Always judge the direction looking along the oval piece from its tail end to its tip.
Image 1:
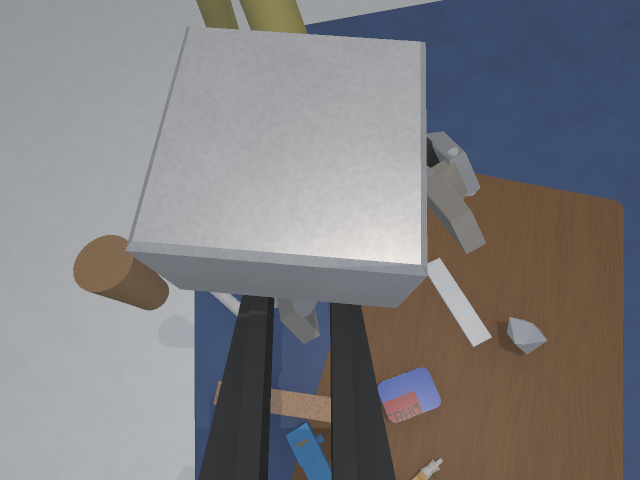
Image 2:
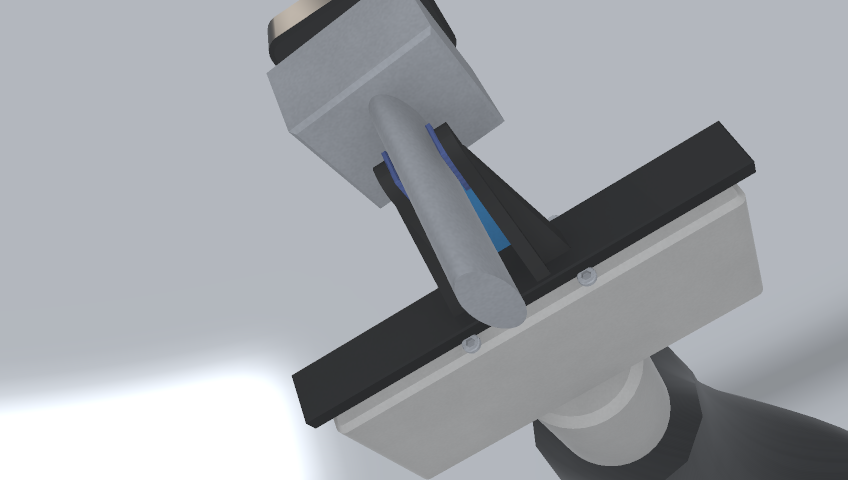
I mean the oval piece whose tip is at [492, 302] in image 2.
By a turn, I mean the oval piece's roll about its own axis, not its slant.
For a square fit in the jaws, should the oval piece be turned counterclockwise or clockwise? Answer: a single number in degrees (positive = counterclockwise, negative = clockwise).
5

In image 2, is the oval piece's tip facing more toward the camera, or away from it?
toward
